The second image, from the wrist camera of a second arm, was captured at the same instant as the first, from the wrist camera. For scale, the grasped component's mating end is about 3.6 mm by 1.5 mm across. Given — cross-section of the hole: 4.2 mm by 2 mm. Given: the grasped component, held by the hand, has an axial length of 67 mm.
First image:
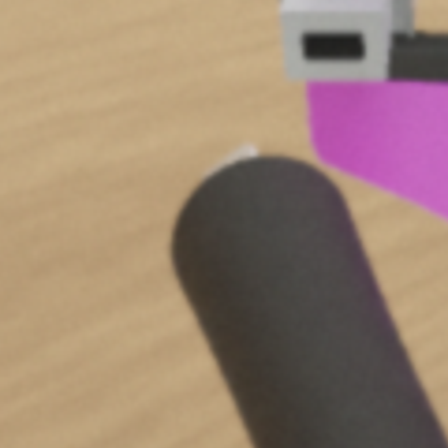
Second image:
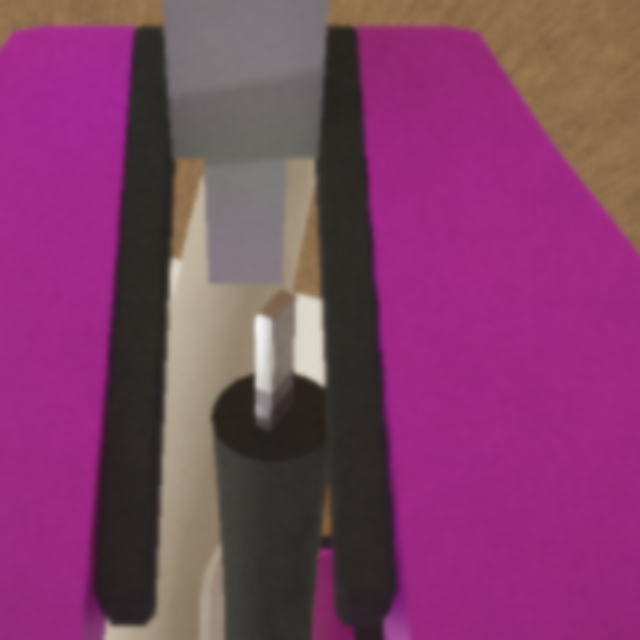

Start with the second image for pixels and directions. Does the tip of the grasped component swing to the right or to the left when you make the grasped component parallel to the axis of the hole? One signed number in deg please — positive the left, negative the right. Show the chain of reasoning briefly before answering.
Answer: Tip at [277, 304]
30 mm back along its center line: [269, 584]
If it were straight, that would be at [270, 500]
The difference has a component of 0.7 px to the left
At about 11.28 px/mm, that's 0.7 / 11.28 = 0.1 mm
Its rear end leans asin(0.1 / 30) = 0° that way
=> 0
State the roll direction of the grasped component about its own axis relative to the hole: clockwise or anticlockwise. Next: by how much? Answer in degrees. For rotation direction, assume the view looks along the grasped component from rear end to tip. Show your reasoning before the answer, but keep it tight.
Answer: Across its tip, its midline runs from [268, 301] to [286, 307]
Matched to the hole, that would run from [267, 304] to [287, 304]
So it's rolled about 30° anticlockwise
=> anticlockwise, 30°
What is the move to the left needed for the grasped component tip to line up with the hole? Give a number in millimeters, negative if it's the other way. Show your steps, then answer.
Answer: Tip at [277, 304], hole at [245, 240]
Gap along the axis ≈ 13.8 mm
Pushed straight in, it lands at [281, 176]
Its miss has a component of 35.0 px to the right
Scale that way ≈ 15.85 px/mm
Offset = 35.0 / 15.85 = 2.2 mm
=> 2.2
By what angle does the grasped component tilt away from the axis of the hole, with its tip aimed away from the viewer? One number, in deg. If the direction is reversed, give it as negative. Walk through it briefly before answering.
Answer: Tip at [277, 304]
30 mm back along its center line: [269, 584]
If it were straight, that would be at [270, 500]
The difference has a component of 90.4 px toward the viewer
At about 10.83 px/mm, that's 90.4 / 10.83 = 8.3 mm
Its rear end leans asin(8.3 / 30) = 16° that way, so its tip points away from the viewer
=> 16
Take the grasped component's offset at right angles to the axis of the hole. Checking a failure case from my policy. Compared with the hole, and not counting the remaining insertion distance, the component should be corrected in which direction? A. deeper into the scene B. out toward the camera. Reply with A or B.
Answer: B
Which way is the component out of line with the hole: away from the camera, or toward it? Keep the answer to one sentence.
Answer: It is out of line away from the camera.
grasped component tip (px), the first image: [230, 168]
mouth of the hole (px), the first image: [333, 46]
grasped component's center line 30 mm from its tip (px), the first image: [338, 419]
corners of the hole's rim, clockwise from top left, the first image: [300, 31], [364, 31], [365, 61], [302, 61]
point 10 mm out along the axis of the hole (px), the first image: [322, 104]
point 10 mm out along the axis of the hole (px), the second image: [245, 334]
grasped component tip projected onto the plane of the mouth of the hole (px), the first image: [255, 82]
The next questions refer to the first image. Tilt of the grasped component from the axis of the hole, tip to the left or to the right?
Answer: left
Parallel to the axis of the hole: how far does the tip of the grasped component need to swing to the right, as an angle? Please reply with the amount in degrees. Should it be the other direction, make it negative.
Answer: 15
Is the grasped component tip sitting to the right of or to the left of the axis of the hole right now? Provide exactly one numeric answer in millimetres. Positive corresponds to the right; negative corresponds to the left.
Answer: -4.4
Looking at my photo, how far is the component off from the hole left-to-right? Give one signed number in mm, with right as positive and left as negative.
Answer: -4.4 mm
